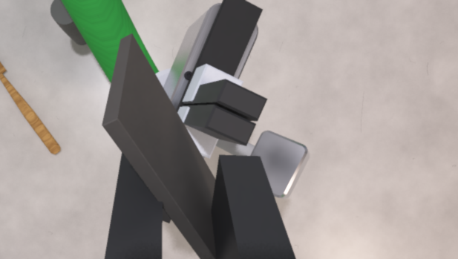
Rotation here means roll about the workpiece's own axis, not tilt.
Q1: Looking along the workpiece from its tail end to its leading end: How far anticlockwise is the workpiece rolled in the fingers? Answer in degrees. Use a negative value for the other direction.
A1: 29.3
